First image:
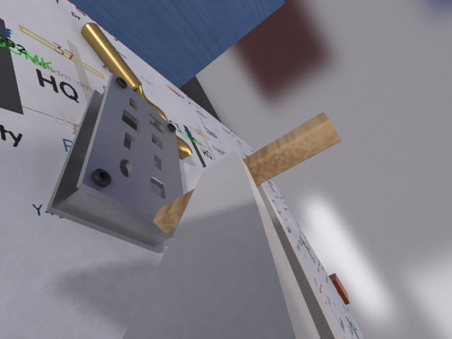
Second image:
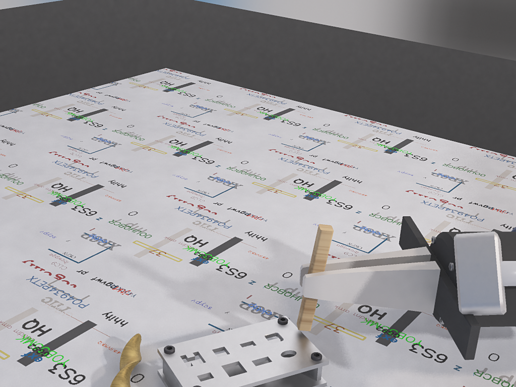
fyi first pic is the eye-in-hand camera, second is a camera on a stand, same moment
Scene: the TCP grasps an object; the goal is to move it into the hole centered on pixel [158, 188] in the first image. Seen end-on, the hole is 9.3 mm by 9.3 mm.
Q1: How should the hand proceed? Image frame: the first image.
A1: Swing the object's tail end 6.5 degrees away from the camera, pivoting on its tip. Turn it 21.7 degrees counterclockwise, as seen from its tail end. Shift the object 13.1 mm up in the image and 15.7 mm away from the camera. Then push it straight in.
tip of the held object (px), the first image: [163, 221]
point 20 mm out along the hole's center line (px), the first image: [191, 165]
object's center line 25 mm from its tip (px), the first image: [211, 193]
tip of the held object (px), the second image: [303, 327]
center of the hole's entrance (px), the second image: [274, 337]
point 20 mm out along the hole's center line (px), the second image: [276, 310]
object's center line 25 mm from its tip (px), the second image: [311, 293]
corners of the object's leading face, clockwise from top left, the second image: [296, 322], [308, 323], [310, 331], [298, 330]
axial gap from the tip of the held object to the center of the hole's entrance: 2.9 mm
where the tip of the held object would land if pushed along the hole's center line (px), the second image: [303, 330]
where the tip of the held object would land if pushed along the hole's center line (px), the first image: [158, 224]

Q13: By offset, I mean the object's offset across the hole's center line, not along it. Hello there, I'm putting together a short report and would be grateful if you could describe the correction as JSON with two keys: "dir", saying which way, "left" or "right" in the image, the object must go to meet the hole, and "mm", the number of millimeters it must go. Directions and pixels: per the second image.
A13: {"dir": "left", "mm": 17.6}

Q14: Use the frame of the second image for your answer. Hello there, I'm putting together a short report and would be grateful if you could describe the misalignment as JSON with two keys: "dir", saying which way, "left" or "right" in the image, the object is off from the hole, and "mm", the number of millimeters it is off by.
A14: {"dir": "right", "mm": 17.6}

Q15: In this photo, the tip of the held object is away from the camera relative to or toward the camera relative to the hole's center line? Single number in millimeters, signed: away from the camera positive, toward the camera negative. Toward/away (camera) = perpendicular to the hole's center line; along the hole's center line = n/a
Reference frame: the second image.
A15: 10.3
